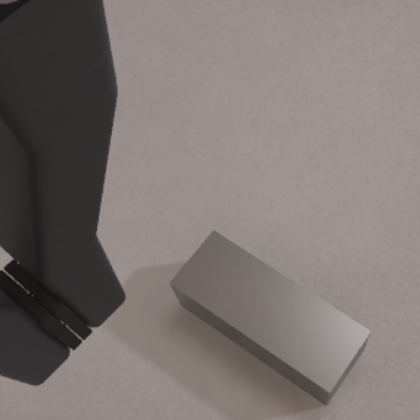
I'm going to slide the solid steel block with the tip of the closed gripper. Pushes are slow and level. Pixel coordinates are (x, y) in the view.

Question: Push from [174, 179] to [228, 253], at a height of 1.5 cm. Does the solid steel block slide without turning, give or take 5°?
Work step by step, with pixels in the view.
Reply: In the view, it goes mostly down.
The center of mass is at [269, 317]. Projected to the push's height, it's at [269, 312].
The push's line passes through the center of mass.
Pushing down, through the center of mass, slides it with almost no turn.
Answer: Yes.
